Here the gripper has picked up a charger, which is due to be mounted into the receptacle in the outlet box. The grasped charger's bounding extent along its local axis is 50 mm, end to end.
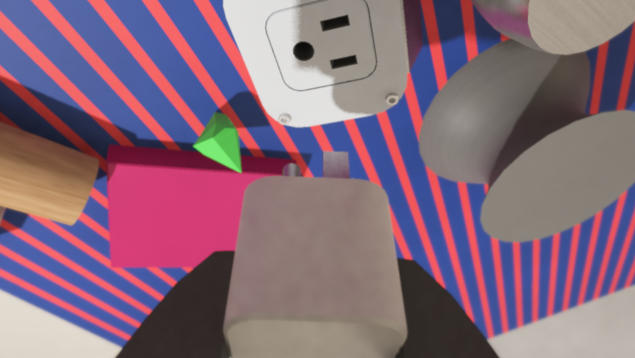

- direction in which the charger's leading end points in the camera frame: [0.03, -0.75, 0.66]
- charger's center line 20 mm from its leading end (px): (313, 229)
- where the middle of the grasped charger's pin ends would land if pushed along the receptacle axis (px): (318, 87)
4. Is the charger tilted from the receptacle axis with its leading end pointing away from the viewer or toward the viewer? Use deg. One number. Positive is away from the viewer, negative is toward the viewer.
+1.1
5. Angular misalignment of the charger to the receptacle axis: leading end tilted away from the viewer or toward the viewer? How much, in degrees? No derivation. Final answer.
1.1° away
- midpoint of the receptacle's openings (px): (322, 47)
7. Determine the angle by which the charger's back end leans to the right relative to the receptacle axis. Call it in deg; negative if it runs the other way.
+1.7
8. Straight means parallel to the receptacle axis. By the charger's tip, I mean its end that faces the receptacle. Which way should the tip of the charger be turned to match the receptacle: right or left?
Right
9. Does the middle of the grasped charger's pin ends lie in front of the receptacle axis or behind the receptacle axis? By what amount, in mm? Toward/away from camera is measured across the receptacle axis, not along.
14 mm behind
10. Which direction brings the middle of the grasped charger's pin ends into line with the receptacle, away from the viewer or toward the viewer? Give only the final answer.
toward
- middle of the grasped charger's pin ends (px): (314, 169)
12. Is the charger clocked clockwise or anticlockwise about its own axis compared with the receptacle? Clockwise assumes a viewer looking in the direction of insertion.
clockwise
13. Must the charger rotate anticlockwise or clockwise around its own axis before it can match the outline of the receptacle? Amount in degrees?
17.2° anticlockwise
